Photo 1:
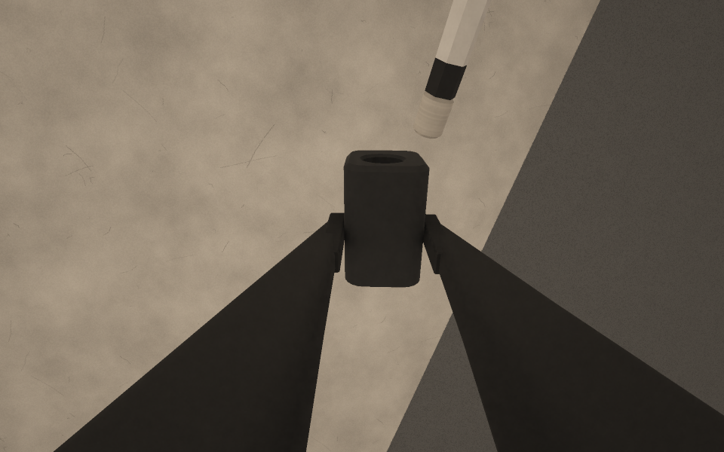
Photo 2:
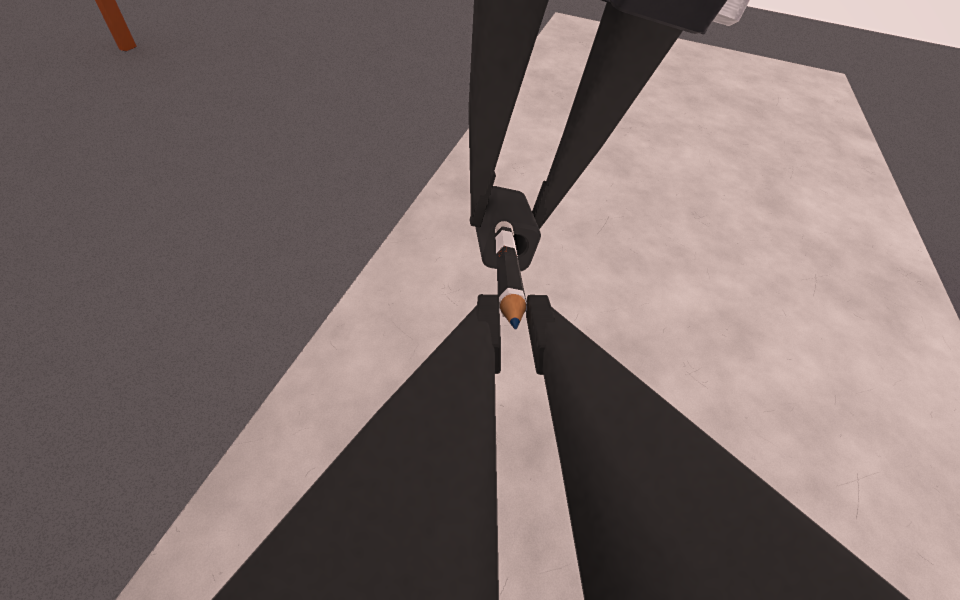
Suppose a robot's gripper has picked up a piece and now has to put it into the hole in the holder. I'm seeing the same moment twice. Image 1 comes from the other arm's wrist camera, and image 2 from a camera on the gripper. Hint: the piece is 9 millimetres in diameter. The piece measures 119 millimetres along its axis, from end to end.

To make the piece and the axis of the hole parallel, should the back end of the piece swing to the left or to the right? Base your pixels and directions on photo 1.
left
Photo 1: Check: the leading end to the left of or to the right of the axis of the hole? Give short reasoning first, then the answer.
Leading end at (426, 133), hole at (382, 158)
Gap along the axis ≈ 10.7 mm
Pushed straight in, it lands at (423, 168)
Its miss has a component of 41.0 px to the right
Scale that way ≈ 2.99 px/mm
Offset = 41.0 / 2.99 = 13.7 mm
Answer: right
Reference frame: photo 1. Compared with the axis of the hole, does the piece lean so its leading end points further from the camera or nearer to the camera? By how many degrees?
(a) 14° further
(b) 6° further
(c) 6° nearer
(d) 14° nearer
a
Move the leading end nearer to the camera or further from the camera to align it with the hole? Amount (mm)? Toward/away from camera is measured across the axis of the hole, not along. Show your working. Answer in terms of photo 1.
Photo 1: leading end at (426, 133), hole at (382, 158)
Photo 2: leading end at (503, 229), hole at (514, 246)
Let g be the gap along the axis, d the offset away from photo 1's camera, and s the offset to the right in photo 1
s ≈ 13.7 mm
In photo 1 it looks 7.7 mm out along the axis: 0.98 g + 0.2 d - 0.01 s = 7.7
In photo 2 it looks -2.4 mm across the axis (right is positive): -0.62 d - 0.78 s = -2.4
Solving: g = 10.7 mm, d = -13.4 mm
Answer: further, 13.4 mm
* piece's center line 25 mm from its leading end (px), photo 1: (457, 43)
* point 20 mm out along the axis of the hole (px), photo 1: (384, 98)
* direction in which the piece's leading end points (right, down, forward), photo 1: [-0.21, 0.77, 0.61]
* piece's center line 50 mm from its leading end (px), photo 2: (507, 256)
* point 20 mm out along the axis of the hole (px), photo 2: (520, 267)
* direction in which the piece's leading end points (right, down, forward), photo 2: [0.02, -0.36, 0.93]
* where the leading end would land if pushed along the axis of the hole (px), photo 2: (500, 219)
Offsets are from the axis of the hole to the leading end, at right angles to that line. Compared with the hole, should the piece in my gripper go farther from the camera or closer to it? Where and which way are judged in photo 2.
It should go farther from the camera.
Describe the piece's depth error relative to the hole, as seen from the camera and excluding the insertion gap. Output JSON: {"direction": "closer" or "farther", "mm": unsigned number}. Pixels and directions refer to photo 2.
{"direction": "closer", "mm": 19.0}
